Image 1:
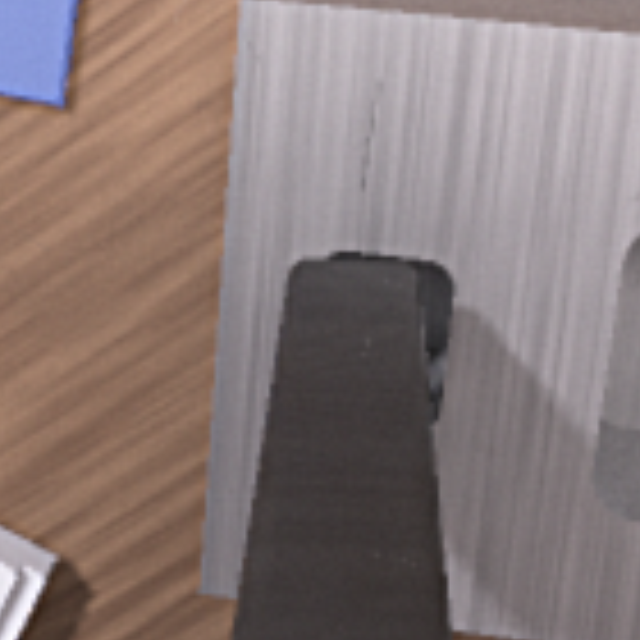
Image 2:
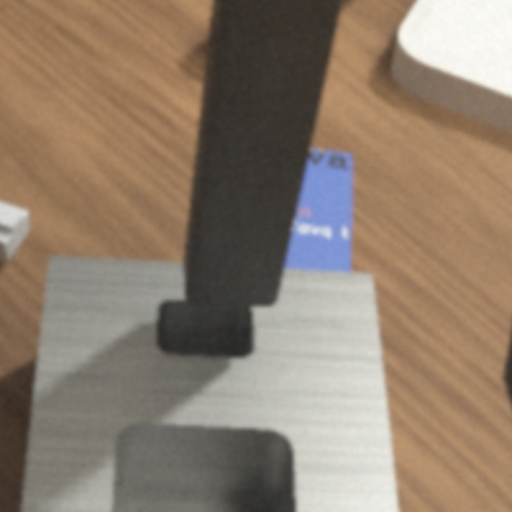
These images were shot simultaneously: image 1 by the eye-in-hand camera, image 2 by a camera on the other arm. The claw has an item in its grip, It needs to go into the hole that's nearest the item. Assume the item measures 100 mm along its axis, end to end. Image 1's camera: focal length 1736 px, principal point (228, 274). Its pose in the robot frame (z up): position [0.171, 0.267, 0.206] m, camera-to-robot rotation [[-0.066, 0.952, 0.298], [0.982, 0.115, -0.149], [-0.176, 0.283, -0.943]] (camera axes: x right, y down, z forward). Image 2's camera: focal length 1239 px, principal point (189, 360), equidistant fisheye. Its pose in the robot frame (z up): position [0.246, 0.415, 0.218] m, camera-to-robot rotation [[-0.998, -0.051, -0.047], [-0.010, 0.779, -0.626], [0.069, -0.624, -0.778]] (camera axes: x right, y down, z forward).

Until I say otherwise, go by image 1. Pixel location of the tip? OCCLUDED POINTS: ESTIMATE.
(351, 342)

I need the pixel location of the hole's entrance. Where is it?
(379, 343)

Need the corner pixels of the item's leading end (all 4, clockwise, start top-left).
(298, 264), (409, 268), (403, 418), (295, 414)

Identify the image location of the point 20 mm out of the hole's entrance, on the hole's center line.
(359, 410)

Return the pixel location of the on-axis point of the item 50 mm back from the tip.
(344, 567)

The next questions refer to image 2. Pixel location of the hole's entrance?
(205, 328)

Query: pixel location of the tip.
(229, 282)

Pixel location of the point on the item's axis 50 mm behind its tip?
(259, 98)

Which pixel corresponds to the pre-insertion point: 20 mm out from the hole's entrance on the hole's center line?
(213, 258)

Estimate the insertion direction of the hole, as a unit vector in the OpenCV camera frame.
[-0.07, 0.62, 0.78]

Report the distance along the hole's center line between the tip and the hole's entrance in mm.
11.6 mm

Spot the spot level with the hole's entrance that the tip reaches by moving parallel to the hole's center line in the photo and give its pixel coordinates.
(224, 321)

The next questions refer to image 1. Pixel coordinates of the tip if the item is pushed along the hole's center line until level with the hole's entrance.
(363, 307)

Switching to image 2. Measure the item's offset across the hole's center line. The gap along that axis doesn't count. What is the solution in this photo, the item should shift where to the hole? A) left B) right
A

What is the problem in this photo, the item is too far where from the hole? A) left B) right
B

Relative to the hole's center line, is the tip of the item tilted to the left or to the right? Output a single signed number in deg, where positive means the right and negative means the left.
-0.9

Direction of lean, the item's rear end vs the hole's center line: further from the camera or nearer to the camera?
Nearer

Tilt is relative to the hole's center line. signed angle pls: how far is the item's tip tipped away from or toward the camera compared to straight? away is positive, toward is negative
+5.6°

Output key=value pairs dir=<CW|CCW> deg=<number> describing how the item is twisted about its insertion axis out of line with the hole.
dir=CCW deg=3.3

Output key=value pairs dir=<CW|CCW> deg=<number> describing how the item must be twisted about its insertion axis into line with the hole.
dir=CW deg=3.3

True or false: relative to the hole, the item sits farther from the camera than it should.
True

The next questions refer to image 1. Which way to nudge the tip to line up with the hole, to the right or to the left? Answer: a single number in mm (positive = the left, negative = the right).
-2.7

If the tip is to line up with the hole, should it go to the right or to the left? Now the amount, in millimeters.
Right, 2.7 mm
